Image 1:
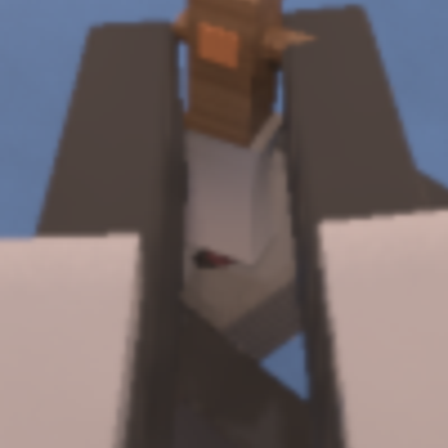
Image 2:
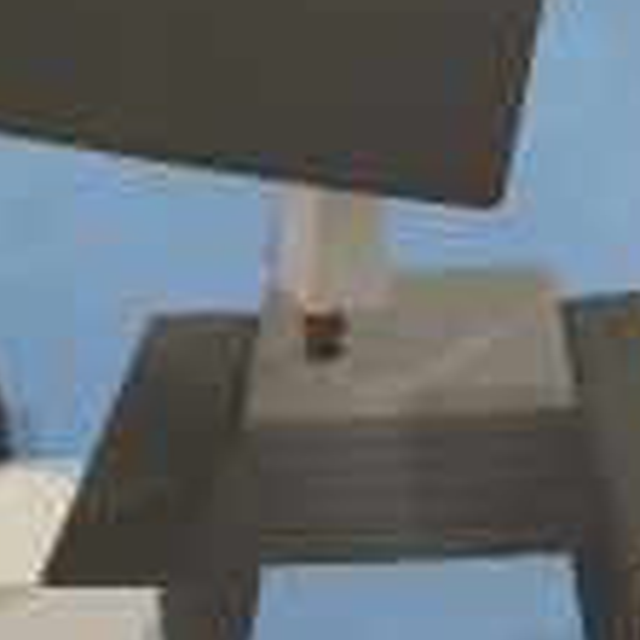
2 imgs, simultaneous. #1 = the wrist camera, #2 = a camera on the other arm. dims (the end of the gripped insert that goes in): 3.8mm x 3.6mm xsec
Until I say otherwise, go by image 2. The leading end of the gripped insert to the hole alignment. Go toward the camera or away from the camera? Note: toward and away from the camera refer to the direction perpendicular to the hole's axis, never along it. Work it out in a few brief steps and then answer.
Image 2: leading end at (321, 336), hole at (321, 351)
Image 1: leading end at (223, 257), hole at (207, 258)
Let g be the gap along the axis, d the offset away from image 2's camera, and s the offset to the right in image 2
s ≈ 0.0 mm
In image 2 it looks 1.3 mm out along the axis: 0.9 g + 0.43 d = 1.3
In image 1 it looks 2.1 mm across the axis (right is positive): -0.64 d + 0.77 s = 2.1
Solving: g = 3.0 mm, d = -3.3 mm
Final answer: away

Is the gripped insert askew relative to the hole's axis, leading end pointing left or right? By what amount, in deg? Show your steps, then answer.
Leading end at (321, 336)
10 mm back along its center line: (328, 228)
If it were straight, that would be at (315, 228)
The difference has a component of 13.0 px right
At about 12.09 px/mm, that's 13.0 / 12.09 = 1.1 mm
Its rear end leans asin(1.1 / 10) = 6° that way, so its leading end points left
Final answer: left, 6°

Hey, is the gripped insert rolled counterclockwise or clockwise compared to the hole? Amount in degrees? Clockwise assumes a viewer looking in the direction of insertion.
Can't tell exactly from this view: probably between 9° clockwise and 35° counterclockwise. I'd look again from closer, or from another side.
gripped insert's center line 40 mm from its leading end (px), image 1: (234, 30)
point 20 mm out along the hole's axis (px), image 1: (198, 163)
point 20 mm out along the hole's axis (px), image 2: (309, 136)
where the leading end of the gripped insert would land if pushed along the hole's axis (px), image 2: (322, 368)
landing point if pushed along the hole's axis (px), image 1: (224, 271)
